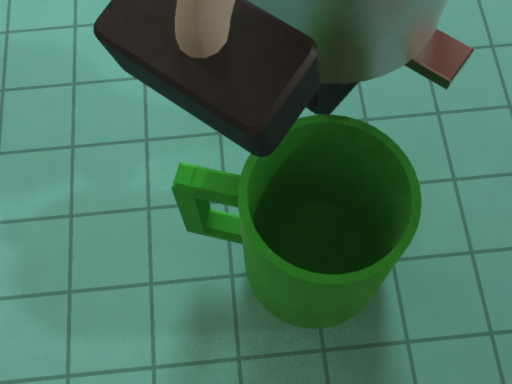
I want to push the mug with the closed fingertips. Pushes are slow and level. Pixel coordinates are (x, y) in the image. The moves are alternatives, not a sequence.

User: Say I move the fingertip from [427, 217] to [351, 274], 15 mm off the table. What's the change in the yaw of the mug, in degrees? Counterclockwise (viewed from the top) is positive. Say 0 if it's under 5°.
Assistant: -14

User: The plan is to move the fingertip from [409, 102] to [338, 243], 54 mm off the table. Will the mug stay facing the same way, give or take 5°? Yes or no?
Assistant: No

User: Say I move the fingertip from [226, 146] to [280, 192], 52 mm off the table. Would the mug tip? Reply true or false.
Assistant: false

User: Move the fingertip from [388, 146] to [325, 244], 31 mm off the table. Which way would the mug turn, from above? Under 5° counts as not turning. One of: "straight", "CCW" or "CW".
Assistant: CW
